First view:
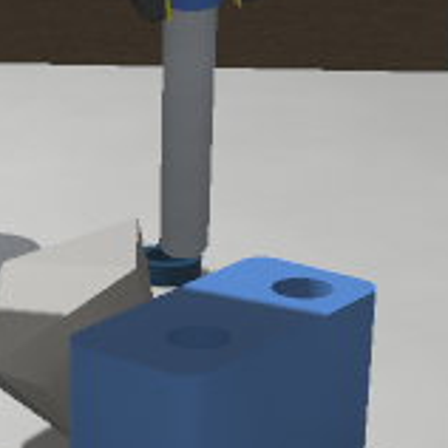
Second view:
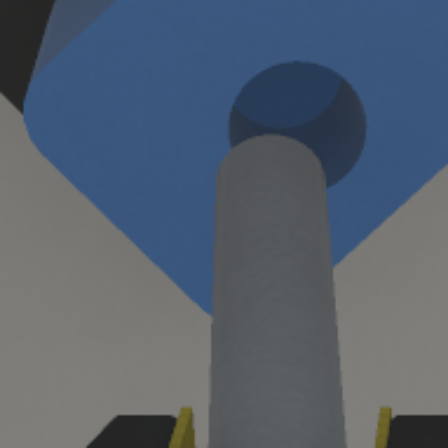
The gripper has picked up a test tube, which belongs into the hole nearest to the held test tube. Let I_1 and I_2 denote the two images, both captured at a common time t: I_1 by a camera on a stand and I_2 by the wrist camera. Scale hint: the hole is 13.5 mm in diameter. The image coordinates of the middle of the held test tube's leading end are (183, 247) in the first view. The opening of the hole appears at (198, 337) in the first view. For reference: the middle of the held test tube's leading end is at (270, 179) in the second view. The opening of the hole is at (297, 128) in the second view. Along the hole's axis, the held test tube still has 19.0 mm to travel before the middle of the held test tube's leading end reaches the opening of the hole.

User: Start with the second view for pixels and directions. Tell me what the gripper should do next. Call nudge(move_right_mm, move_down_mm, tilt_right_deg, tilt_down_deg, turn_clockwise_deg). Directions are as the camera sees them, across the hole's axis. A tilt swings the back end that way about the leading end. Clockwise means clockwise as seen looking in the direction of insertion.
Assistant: nudge(3.6, 0.1, 3, -11, 0)
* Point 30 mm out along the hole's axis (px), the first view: (203, 192)
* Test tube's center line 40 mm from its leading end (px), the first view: (189, 57)
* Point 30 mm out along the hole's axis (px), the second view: (320, 211)
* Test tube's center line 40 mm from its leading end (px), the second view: (276, 427)
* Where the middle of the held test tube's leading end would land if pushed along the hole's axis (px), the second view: (261, 129)
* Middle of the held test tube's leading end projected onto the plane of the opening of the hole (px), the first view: (181, 338)
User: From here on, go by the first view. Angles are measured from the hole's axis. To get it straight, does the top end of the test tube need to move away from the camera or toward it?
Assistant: Away
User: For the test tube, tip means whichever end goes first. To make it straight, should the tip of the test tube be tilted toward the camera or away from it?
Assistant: The tip should be tilted 12° toward the camera.
